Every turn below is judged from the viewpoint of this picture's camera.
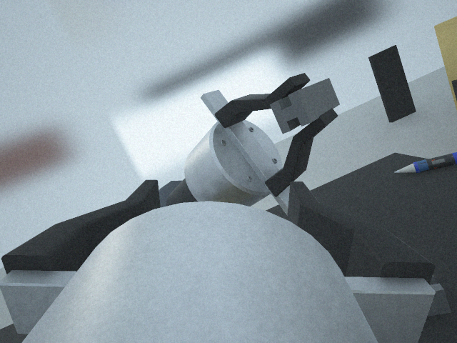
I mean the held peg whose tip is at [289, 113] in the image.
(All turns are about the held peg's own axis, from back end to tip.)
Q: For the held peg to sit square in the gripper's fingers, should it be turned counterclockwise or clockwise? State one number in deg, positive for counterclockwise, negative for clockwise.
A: 15.5

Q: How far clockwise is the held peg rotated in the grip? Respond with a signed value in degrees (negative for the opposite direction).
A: 15.5
